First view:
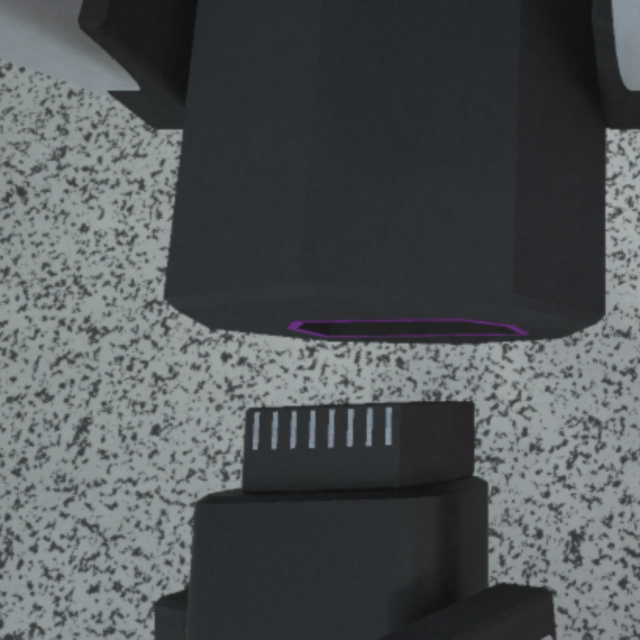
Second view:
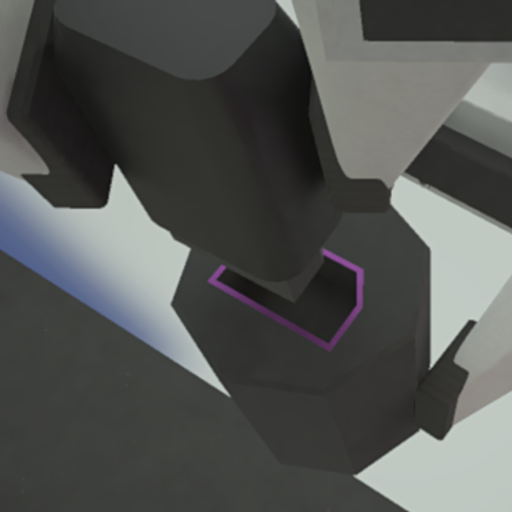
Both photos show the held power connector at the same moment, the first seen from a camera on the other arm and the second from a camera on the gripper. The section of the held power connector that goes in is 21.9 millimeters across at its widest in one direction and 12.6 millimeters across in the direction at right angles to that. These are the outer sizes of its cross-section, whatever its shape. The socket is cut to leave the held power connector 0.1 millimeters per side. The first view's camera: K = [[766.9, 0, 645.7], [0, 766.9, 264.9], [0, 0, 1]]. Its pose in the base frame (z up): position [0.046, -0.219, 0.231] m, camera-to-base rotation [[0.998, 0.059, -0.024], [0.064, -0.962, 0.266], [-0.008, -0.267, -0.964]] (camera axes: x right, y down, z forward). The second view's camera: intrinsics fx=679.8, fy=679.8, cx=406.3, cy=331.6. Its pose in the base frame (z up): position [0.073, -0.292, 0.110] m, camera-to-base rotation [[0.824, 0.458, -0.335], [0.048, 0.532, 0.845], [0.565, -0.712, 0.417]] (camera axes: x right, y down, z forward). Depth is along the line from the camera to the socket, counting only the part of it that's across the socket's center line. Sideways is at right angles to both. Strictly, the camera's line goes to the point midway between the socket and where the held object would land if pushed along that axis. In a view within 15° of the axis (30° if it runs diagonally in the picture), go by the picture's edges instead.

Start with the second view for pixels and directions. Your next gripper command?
Roll the held power connector 2 degrees clockwise, as seen from its tail end. Shift the held power connector 3.1 mm right and 4.0 mm to the near side. Then slide it straight in.
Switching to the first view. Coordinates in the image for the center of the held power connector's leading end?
[353, 404]
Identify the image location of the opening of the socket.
[404, 328]
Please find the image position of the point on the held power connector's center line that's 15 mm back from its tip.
[348, 555]
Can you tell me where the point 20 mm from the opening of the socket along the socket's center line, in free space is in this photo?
[393, 526]
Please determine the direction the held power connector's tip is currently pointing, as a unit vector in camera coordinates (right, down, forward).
[-0.04, -0.98, 0.18]
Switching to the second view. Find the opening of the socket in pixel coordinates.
[294, 280]
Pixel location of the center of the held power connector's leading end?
[257, 239]
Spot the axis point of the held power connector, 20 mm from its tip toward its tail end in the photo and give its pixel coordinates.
[222, 152]
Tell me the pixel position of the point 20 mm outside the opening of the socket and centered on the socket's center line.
[267, 203]
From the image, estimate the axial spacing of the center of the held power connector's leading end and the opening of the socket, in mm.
7.9 mm
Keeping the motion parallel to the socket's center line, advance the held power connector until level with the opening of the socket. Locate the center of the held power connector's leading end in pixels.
[268, 267]
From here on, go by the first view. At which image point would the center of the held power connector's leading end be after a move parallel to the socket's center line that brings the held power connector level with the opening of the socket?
[358, 329]
